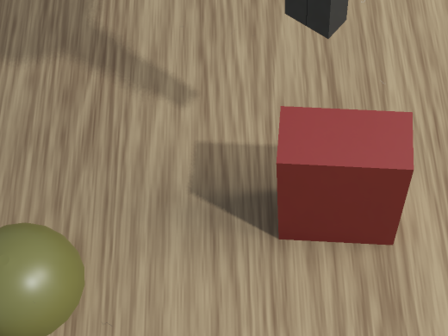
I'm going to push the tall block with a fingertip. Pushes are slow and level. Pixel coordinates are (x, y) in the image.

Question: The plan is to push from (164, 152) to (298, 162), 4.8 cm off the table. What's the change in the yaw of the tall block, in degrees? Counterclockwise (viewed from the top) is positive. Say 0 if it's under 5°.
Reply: 0
